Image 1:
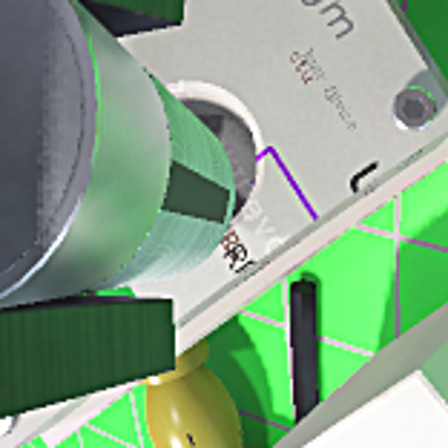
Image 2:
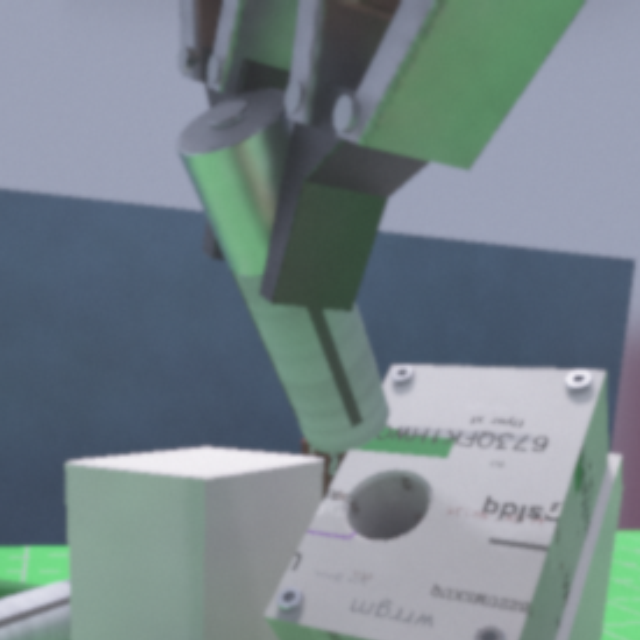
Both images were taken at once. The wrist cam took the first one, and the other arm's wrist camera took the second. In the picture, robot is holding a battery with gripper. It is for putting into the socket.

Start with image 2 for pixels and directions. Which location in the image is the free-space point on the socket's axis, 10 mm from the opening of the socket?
(377, 478)
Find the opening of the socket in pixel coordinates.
(386, 504)
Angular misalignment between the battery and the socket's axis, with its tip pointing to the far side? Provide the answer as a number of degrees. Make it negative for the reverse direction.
-0.7
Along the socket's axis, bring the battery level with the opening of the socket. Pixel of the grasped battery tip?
(373, 491)
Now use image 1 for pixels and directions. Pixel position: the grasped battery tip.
(154, 193)
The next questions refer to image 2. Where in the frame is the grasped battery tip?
(347, 422)
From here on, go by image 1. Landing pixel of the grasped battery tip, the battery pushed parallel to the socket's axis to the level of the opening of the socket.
(184, 205)
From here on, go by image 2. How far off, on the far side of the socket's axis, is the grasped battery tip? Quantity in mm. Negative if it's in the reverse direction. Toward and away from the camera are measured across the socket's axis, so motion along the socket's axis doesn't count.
5.9
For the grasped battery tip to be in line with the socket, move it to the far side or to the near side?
Near side
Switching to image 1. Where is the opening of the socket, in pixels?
(186, 162)
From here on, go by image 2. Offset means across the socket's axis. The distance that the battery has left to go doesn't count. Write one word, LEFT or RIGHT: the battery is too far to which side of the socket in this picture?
LEFT
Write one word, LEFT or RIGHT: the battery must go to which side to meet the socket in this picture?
RIGHT
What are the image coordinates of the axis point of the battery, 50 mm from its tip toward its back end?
(272, 227)
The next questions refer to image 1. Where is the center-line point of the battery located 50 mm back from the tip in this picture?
(32, 155)
